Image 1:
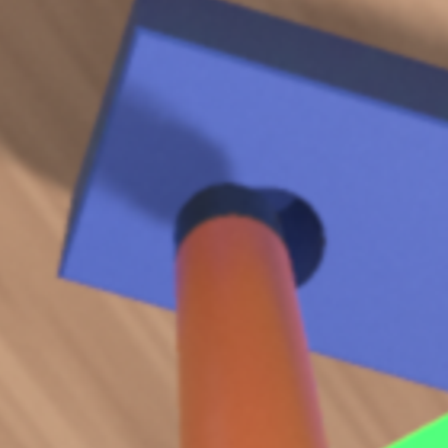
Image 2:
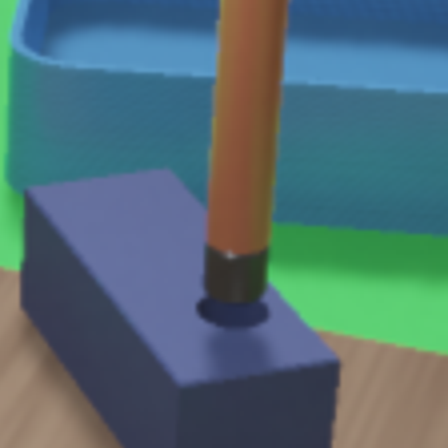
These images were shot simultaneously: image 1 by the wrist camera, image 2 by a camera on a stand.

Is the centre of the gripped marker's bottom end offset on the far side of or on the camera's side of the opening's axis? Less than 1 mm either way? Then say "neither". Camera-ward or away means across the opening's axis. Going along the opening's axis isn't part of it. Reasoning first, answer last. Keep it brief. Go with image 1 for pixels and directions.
Image 1: leading end at (226, 230), opening at (265, 243)
Image 2: leading end at (234, 292), opening at (232, 310)
Let g be the gap along the axis, d the offset away from image 1's camera, and s the offset to the right in image 1
s ≈ -4.3 mm
In image 1 it looks -2.1 mm out along the axis: 0.39 g + 0.92 d + 0.03 s = -2.1
In image 2 it looks 3.5 mm out along the axis: 0.87 g + 0.38 d + 0.31 s = 3.5
Solving: g = 8.0 mm, d = -5.5 mm
Answer: camera's side
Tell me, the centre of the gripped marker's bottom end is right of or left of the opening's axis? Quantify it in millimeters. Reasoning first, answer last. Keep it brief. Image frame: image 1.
Leading end at (226, 230), opening at (265, 243)
Gap along the axis ≈ 7.9 mm
Pushed straight in, it lands at (224, 205)
Its miss has a component of 35.9 px left
Scale that way ≈ 8.31 px/mm
Offset = 35.9 / 8.31 = 4.3 mm
Answer: 4.3 mm left
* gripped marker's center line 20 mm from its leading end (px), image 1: (235, 302)
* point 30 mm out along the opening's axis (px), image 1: (282, 357)
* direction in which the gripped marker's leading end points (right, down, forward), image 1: [0.02, -0.32, 0.95]
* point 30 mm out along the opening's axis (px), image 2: (245, 172)
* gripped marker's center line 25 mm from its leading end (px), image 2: (242, 175)
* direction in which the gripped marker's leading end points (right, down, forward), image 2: [0.03, 0.87, 0.50]
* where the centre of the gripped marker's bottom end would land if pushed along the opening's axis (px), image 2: (231, 328)
